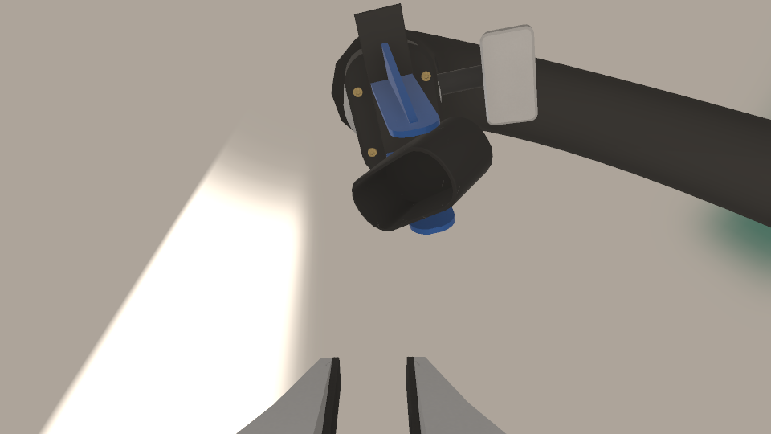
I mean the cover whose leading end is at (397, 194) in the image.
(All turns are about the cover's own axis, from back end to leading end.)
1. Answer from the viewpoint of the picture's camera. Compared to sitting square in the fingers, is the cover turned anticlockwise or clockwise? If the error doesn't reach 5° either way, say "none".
Anticlockwise
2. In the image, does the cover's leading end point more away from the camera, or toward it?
Toward
